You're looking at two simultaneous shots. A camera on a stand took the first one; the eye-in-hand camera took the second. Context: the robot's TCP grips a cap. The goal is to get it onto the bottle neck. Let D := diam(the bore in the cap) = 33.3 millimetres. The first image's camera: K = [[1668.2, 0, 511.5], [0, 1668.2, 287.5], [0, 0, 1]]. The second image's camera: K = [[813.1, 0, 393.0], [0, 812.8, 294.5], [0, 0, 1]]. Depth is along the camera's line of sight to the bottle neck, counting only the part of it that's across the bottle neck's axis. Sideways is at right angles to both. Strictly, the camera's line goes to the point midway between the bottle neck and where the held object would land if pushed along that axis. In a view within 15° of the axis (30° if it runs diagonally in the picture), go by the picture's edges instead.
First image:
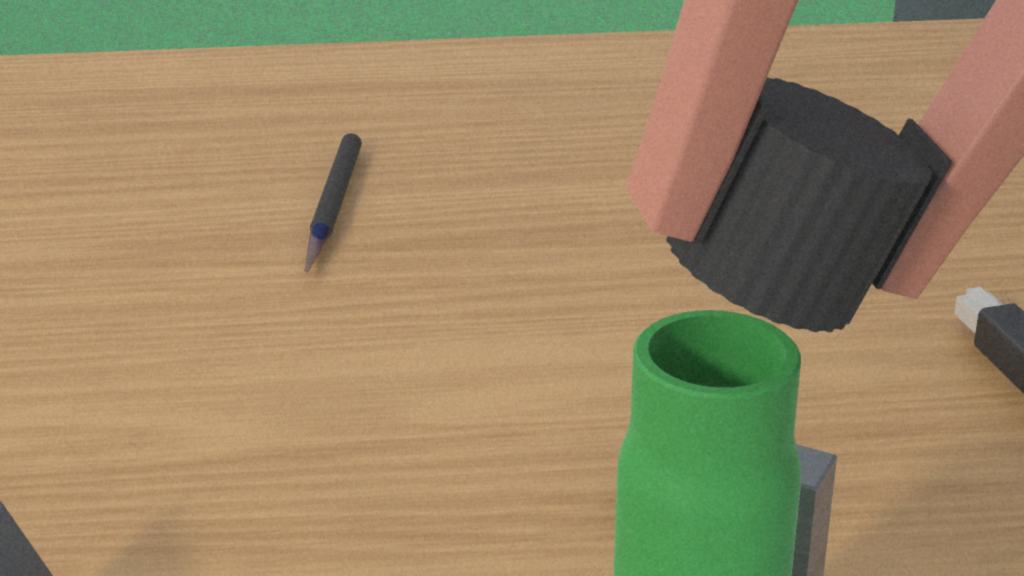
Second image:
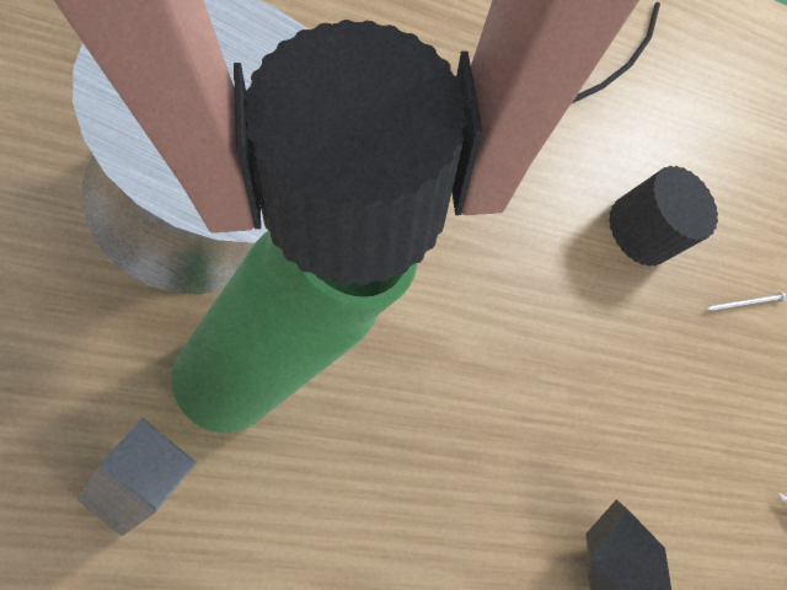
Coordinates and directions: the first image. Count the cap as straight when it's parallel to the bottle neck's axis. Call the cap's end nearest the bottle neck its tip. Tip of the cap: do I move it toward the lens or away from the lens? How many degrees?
Away from the lens, 6°

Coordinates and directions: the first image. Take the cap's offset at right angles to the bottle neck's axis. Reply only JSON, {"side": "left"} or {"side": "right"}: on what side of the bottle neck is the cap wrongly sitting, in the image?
{"side": "right"}

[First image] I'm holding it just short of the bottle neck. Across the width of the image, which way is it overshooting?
To the right.

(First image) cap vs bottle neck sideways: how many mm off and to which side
6.6 mm, right

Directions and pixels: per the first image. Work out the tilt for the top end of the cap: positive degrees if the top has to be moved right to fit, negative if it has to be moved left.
-21°

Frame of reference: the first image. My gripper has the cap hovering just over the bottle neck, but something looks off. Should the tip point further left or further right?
Further right.

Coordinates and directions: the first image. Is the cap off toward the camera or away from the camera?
away from the camera

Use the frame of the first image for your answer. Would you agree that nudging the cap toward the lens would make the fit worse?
No

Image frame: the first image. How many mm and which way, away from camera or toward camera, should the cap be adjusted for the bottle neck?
1.4 mm toward the camera.
